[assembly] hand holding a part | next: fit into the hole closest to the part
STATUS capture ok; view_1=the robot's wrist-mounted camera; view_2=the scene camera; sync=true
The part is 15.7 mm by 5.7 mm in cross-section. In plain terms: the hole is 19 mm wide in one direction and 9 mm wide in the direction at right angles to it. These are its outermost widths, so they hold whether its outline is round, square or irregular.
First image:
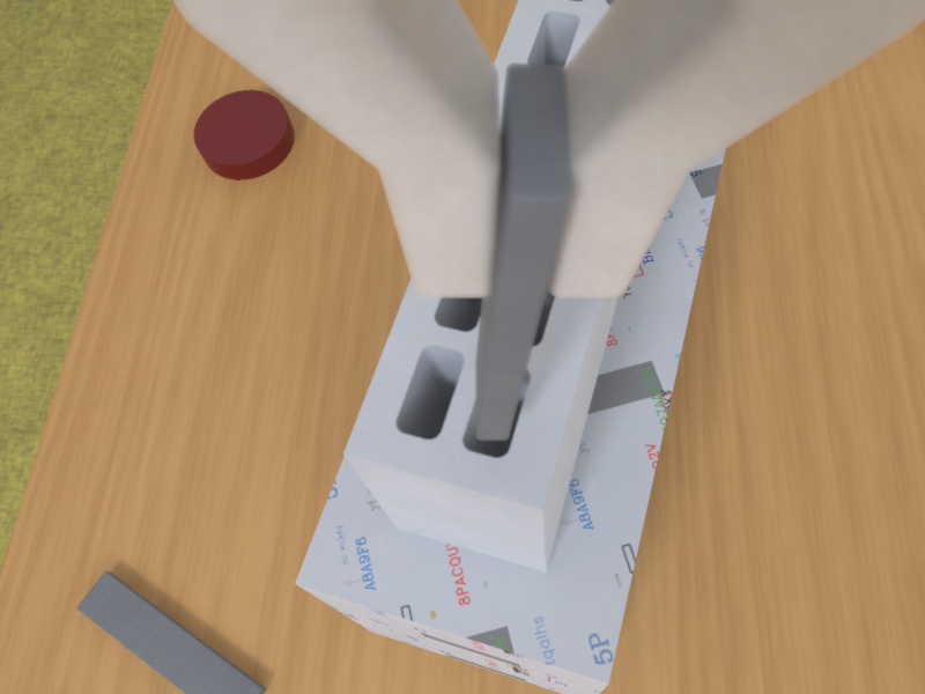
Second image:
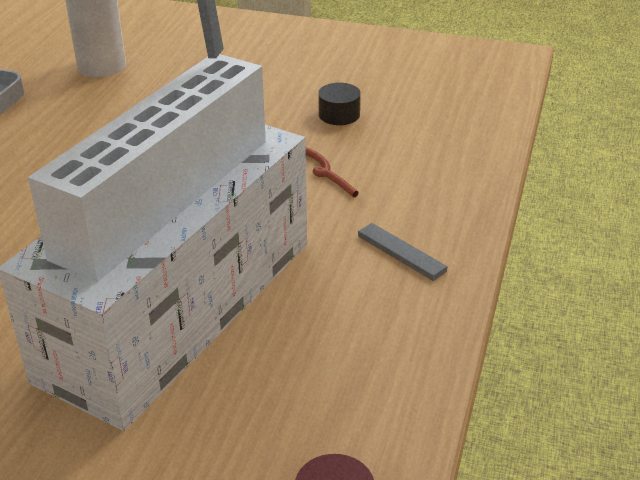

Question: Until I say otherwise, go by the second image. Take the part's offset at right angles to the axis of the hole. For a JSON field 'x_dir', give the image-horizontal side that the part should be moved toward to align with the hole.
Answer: left

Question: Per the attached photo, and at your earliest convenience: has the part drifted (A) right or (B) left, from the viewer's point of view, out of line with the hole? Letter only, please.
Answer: A

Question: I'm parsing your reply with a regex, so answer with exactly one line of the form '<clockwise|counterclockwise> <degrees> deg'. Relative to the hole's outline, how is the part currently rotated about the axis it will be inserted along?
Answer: counterclockwise 17 deg

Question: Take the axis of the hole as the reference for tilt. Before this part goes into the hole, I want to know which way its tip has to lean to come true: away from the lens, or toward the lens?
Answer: Away from the lens

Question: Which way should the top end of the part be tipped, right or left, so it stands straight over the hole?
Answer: It should be tipped right.

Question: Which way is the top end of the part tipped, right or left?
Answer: It's tipped left.

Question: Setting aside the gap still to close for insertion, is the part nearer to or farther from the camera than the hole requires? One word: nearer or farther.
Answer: farther

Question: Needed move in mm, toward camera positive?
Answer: 1.3 mm

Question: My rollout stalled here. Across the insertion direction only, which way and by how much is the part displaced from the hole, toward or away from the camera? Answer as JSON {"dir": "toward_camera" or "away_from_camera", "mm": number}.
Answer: {"dir": "away_from_camera", "mm": 1.3}
